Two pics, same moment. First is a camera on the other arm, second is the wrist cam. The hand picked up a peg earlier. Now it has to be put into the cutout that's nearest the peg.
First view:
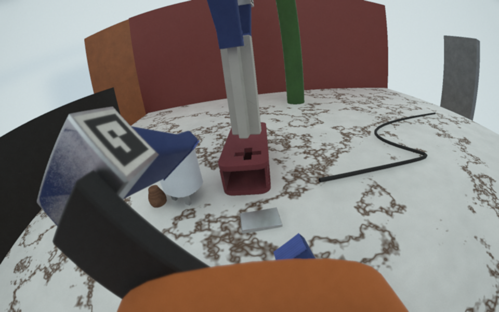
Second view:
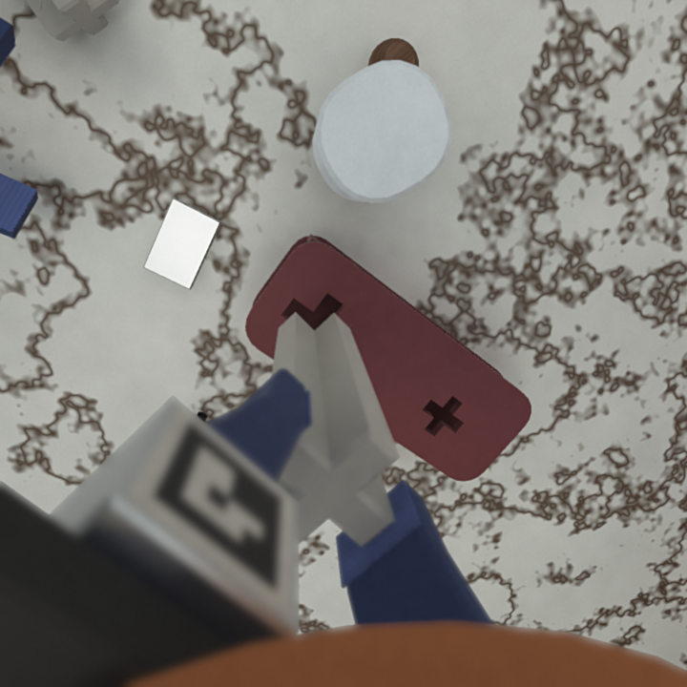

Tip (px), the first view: [247, 133]
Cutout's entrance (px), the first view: [247, 153]
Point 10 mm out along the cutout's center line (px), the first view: [246, 145]
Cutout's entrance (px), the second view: [315, 326]
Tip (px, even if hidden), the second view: [314, 345]
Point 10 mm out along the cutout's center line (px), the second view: [316, 332]
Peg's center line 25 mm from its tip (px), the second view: [316, 367]
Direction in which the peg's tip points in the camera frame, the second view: [-0.09, -0.29, 0.95]
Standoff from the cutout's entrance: 23.3 mm
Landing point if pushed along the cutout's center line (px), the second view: [312, 330]
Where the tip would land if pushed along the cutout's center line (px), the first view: [249, 153]

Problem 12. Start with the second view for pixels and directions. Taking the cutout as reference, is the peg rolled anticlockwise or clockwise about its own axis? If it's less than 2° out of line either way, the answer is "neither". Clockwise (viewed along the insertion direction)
Clockwise

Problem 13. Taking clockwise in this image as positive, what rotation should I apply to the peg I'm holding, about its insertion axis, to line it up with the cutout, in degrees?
-10°

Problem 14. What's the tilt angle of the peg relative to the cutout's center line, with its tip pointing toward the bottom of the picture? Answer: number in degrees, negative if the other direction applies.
0

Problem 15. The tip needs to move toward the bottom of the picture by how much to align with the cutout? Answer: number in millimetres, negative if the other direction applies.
-1.6

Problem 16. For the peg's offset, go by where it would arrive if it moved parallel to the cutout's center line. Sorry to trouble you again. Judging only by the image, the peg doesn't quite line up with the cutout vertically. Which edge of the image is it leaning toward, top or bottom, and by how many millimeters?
Bottom, 1.6 mm
